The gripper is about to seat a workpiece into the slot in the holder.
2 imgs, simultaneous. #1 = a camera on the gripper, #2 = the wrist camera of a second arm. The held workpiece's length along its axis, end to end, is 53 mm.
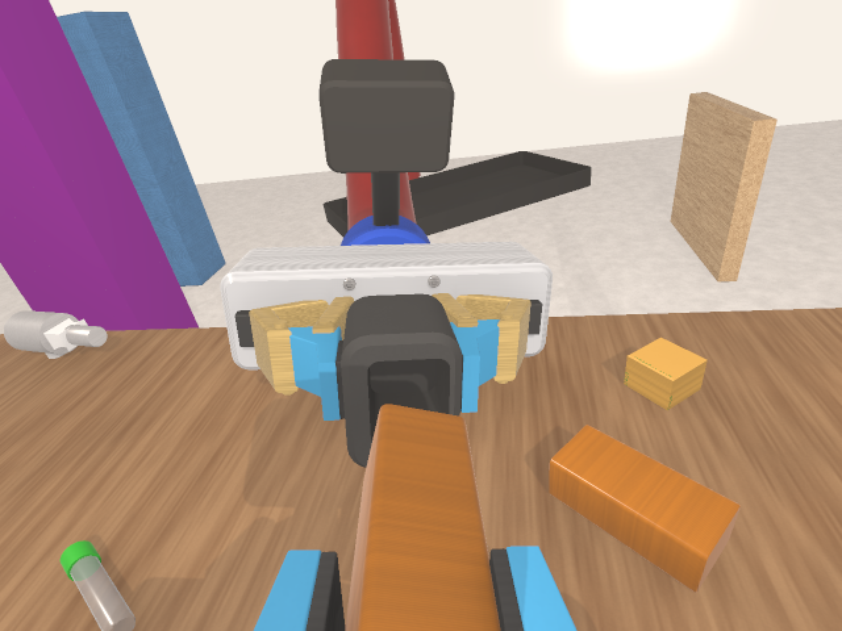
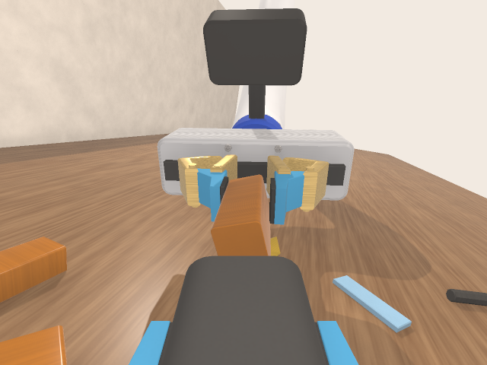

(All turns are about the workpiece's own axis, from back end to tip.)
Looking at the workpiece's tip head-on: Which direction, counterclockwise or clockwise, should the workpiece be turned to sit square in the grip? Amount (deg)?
13 deg clockwise
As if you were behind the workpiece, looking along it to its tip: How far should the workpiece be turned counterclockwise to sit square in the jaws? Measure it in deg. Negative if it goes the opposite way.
+13
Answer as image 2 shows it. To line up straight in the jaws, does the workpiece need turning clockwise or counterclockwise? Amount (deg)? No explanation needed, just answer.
13 deg clockwise
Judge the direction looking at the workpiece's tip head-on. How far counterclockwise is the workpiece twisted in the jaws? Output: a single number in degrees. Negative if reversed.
+13
